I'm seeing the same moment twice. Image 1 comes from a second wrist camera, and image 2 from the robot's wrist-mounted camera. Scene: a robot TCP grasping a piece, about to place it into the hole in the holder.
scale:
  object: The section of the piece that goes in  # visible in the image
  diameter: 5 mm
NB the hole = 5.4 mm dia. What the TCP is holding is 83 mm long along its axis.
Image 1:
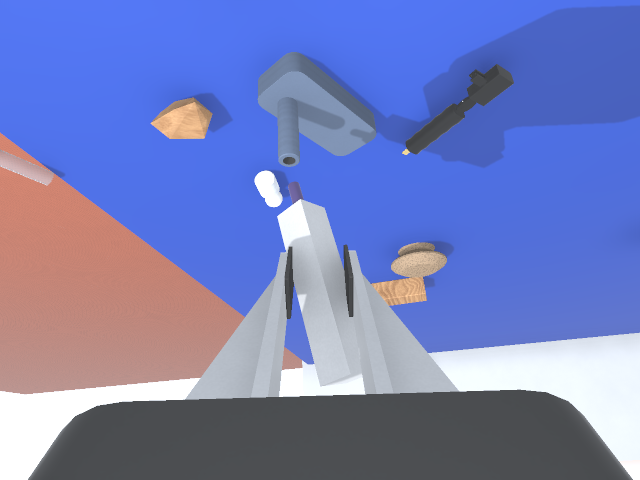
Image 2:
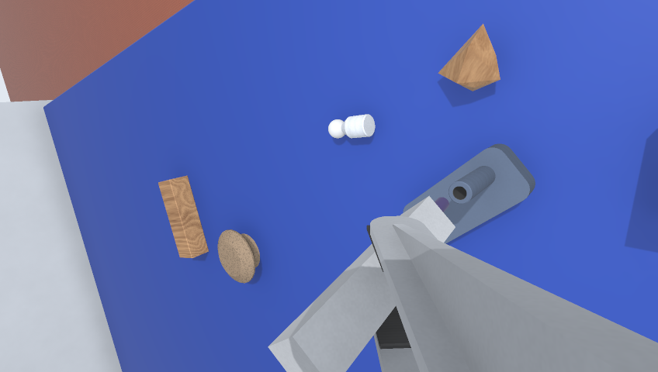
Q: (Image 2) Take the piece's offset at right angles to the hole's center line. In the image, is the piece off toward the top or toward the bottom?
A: Bottom
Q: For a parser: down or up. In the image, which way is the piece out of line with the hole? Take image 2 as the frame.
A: down
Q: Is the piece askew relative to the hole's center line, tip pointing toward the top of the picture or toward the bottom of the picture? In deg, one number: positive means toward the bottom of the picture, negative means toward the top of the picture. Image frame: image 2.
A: -11.6
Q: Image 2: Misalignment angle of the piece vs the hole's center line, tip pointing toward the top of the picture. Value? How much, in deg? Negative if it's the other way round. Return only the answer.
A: +11.6
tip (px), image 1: (293, 184)
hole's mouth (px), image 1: (289, 160)
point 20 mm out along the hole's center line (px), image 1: (290, 200)
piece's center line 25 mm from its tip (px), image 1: (307, 235)
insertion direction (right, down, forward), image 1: [-0.06, -0.89, 0.44]
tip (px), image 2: (443, 202)
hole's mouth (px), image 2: (459, 193)
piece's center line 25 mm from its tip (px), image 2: (413, 236)
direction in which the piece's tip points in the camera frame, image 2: [0.61, -0.42, 0.67]
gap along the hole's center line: 11 mm
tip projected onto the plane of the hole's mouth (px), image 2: (453, 195)
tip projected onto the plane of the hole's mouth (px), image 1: (292, 163)
